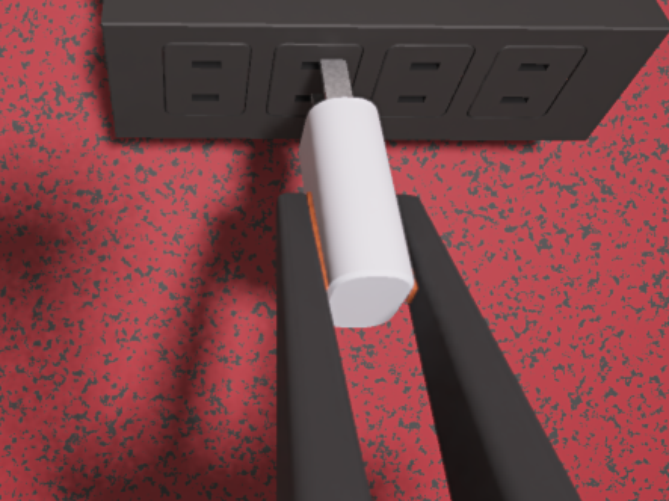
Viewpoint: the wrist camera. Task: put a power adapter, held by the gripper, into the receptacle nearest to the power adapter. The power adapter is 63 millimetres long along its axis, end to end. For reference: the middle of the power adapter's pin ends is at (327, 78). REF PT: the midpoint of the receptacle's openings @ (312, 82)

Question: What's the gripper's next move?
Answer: Move the power adapter 4 mm left and 2 mm away from the camera. Then push it straight in.
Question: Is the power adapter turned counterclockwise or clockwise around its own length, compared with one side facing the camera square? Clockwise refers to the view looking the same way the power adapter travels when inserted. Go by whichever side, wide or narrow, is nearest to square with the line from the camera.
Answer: clockwise
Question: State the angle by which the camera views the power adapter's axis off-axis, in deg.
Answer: 47
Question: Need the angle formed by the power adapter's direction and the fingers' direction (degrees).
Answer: 9
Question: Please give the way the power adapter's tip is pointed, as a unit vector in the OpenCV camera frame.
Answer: [0.00, -0.80, 0.60]
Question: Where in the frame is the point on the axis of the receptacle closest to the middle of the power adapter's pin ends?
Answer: (312, 87)
